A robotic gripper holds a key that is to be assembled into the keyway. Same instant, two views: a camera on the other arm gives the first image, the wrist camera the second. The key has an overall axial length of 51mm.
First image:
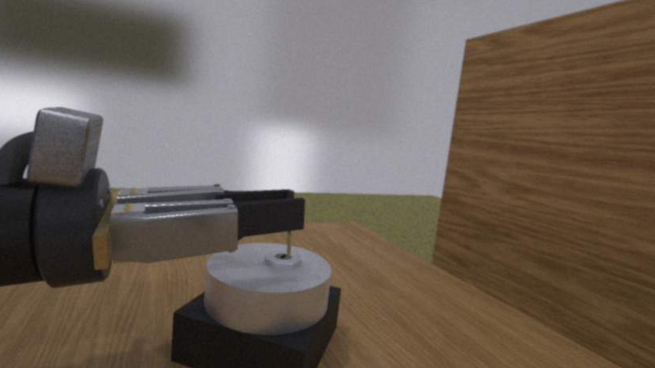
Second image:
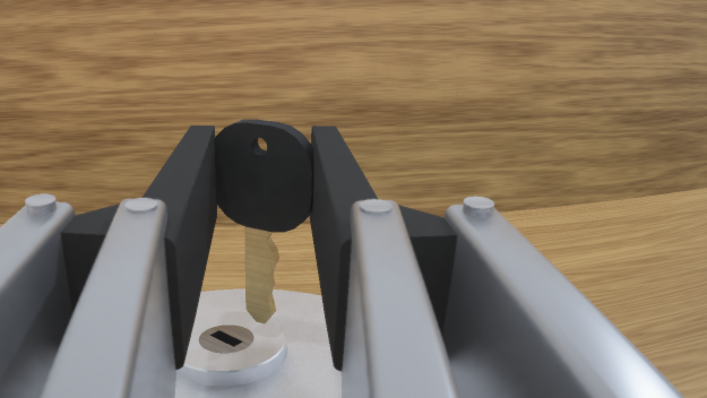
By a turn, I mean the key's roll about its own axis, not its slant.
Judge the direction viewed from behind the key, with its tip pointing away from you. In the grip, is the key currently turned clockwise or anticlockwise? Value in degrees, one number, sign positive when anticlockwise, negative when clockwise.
-25
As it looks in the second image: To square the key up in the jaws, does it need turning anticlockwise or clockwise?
anticlockwise
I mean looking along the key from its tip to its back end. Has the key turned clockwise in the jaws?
no
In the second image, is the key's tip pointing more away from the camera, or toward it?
away
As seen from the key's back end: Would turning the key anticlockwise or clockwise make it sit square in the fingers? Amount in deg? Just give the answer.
anticlockwise, 25°
